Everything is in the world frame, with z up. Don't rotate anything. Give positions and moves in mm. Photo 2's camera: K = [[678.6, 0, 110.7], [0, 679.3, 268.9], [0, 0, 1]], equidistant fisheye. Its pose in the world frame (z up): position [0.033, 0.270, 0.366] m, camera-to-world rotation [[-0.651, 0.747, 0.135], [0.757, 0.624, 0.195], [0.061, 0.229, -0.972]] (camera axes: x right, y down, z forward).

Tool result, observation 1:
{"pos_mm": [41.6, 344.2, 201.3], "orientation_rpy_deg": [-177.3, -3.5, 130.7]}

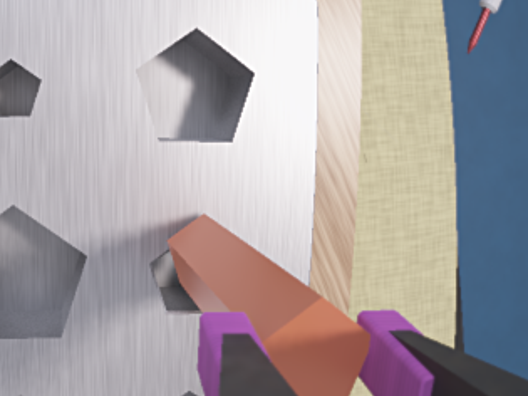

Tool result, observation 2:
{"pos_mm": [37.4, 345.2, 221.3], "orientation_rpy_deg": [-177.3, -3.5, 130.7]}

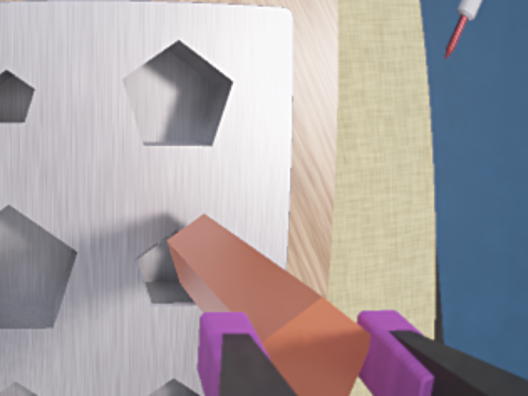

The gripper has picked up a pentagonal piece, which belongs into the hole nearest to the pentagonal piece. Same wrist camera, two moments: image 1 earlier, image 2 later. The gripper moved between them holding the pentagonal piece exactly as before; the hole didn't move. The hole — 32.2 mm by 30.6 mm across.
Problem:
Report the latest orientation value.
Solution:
[-177.3, -3.5, 130.7]

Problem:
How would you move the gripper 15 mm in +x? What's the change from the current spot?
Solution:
[15.0, 0.0, 0.0]
